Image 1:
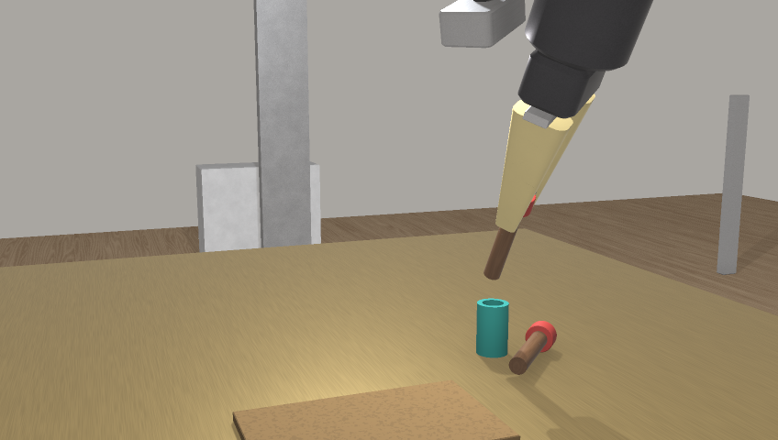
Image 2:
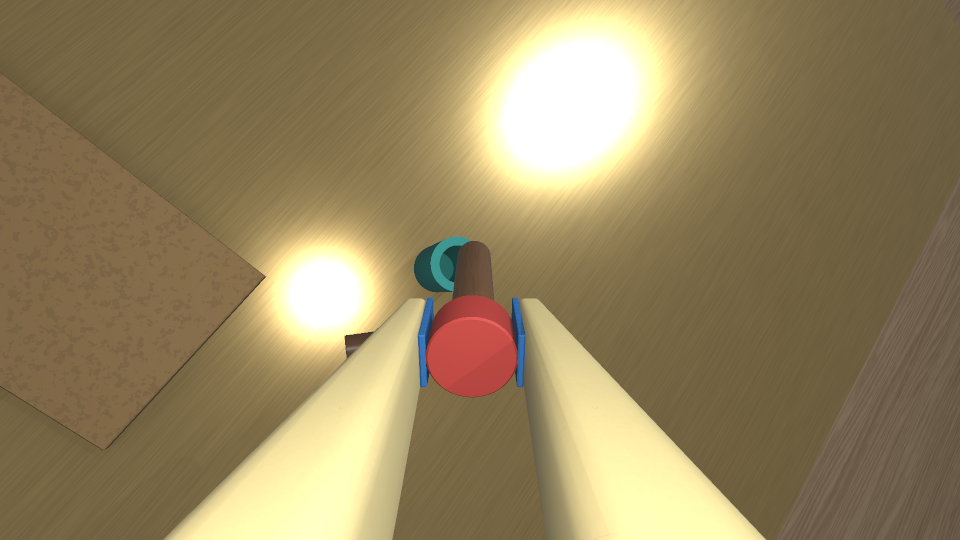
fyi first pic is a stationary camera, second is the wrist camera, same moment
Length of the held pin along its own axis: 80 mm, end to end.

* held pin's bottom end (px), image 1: (491, 274)
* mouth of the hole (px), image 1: (492, 302)
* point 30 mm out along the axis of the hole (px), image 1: (493, 266)
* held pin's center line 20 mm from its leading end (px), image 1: (498, 255)
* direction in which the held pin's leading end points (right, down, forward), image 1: [-0.19, 0.78, 0.59]
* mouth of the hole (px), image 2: (457, 264)
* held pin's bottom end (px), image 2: (474, 256)
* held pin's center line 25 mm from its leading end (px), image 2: (473, 278)
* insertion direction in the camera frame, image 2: [-0.31, 0.05, 0.95]
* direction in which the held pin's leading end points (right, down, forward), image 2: [0.00, -0.35, 0.94]
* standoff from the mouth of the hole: 23.0 mm
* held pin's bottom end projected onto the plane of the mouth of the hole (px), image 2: (458, 260)
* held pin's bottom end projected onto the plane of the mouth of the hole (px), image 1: (491, 302)

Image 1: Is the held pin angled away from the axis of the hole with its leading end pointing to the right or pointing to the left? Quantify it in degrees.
left, 15 degrees

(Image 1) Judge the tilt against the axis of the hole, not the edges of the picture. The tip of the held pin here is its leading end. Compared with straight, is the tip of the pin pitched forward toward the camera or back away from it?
The tip is pitched back away from the camera.

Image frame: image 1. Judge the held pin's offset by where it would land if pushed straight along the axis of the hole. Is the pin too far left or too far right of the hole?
left

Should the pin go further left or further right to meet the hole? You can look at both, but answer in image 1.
right

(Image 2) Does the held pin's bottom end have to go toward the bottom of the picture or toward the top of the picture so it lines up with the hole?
down
